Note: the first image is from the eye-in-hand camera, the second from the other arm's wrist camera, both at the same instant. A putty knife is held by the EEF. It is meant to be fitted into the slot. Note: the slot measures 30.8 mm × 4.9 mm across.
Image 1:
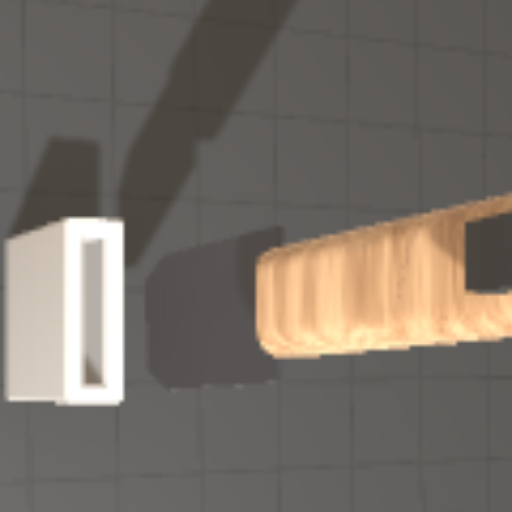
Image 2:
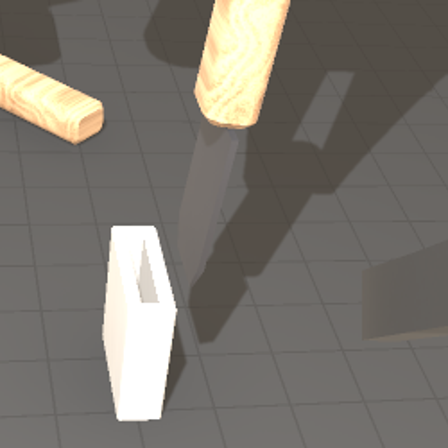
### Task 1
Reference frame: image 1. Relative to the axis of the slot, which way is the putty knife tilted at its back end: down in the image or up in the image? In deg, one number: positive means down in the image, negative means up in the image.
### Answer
-1
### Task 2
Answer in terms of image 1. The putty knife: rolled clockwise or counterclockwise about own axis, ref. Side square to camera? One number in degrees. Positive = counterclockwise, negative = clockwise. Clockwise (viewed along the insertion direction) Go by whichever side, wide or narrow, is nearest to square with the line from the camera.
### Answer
-9
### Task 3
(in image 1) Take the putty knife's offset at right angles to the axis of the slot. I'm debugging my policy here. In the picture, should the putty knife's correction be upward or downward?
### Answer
Upward
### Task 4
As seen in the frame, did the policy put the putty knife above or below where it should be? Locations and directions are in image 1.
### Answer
Below
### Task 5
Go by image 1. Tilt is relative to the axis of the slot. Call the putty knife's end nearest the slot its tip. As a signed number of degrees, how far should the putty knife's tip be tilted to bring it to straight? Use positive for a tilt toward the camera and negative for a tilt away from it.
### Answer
-6°
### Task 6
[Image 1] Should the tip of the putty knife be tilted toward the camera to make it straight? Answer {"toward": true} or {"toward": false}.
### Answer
{"toward": false}
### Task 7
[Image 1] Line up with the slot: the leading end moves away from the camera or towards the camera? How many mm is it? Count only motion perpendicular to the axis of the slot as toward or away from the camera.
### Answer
Towards, 10.4 mm
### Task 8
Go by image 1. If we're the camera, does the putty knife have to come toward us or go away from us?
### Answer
toward us
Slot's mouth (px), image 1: (95, 310)
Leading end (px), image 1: (148, 325)
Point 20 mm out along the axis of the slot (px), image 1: (136, 304)
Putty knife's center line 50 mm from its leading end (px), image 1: (298, 301)
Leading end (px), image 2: (184, 265)
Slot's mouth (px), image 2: (143, 266)
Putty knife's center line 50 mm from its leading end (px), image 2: (228, 94)
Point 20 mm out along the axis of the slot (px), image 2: (150, 205)
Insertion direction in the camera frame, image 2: [-0.10, 0.70, 0.71]
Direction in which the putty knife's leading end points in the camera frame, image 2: [-0.20, 0.73, 0.66]
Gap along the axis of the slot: 2.5 mm
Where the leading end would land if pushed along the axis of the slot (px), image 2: (183, 273)
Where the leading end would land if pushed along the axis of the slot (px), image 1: (142, 326)
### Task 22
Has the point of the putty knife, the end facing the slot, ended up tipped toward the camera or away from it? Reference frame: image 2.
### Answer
Toward the camera
